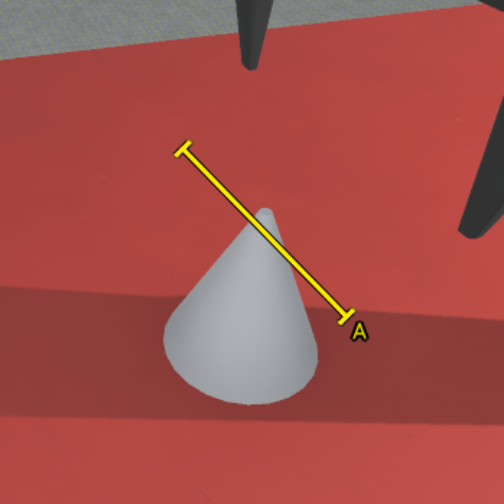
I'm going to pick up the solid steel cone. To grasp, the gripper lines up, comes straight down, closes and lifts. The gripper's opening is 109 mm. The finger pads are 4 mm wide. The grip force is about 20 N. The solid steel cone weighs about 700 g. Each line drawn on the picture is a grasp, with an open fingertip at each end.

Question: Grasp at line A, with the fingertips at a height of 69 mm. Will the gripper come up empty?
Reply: Yes.
